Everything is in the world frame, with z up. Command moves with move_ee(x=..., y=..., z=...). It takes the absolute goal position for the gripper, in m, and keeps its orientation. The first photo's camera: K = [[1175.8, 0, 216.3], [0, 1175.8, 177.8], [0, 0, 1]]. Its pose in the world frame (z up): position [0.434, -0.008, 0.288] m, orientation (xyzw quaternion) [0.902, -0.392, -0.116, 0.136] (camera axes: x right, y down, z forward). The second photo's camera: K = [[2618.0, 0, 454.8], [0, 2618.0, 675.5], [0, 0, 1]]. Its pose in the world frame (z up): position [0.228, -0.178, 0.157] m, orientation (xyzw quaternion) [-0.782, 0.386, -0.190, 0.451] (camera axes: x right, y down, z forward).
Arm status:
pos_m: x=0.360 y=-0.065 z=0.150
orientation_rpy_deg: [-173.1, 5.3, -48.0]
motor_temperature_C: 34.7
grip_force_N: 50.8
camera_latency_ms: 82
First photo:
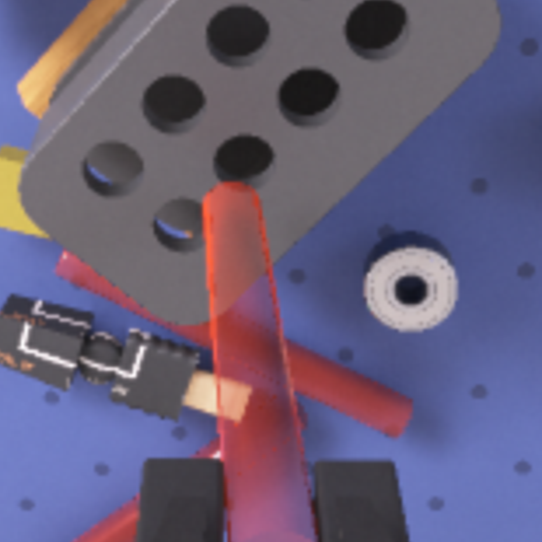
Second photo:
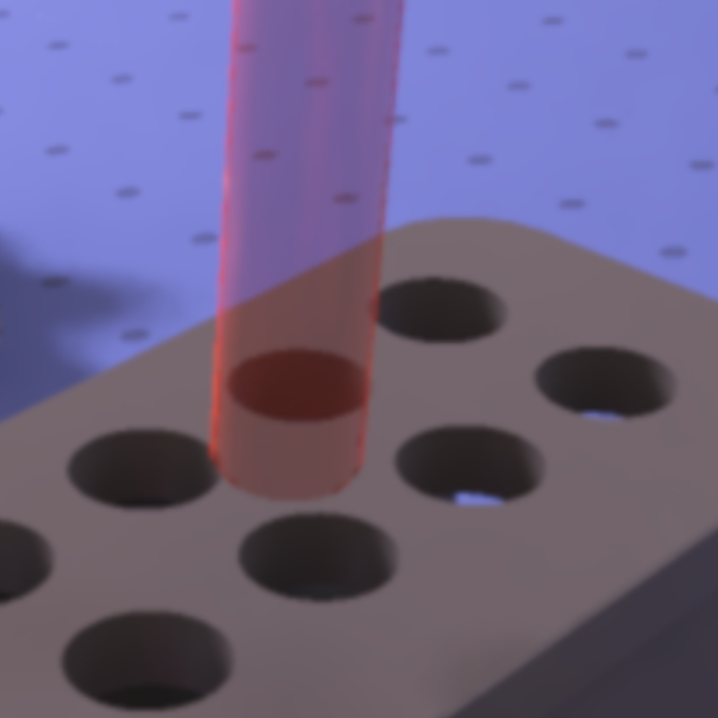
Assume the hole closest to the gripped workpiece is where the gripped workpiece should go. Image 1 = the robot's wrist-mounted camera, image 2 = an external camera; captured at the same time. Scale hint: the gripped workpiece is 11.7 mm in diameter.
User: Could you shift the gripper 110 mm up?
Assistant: move_ee(x=0.360, y=-0.065, z=0.260)

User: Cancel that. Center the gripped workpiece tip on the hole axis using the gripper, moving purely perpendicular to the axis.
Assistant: move_ee(x=0.365, y=-0.064, z=0.150)
